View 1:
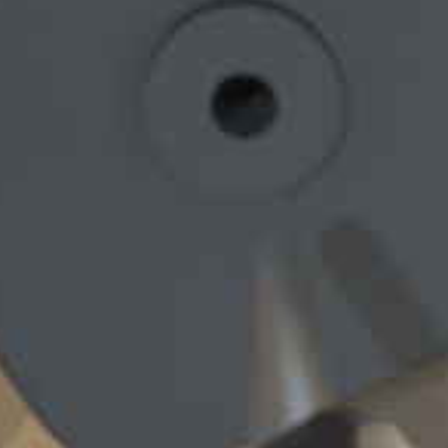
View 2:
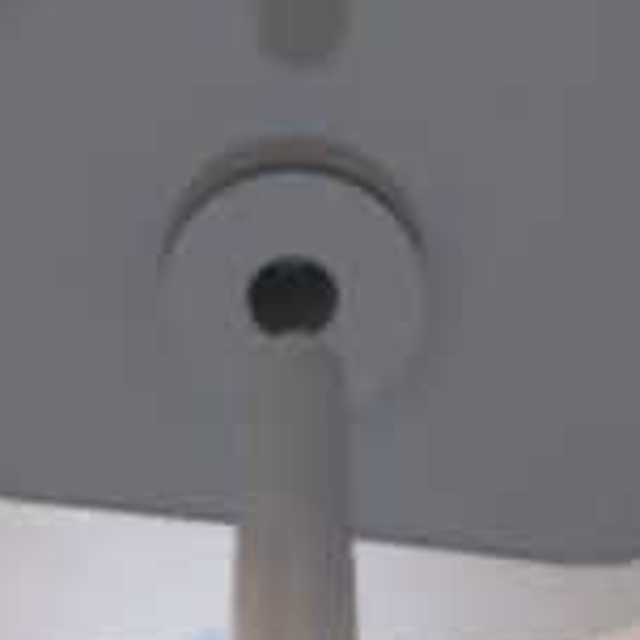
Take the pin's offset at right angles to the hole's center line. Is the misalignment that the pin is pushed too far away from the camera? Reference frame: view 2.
No

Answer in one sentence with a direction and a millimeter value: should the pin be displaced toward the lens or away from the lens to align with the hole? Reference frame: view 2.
It should be displaced 2.3 mm away from the lens.

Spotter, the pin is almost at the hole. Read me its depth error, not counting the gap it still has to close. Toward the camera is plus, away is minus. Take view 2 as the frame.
+2.3 mm
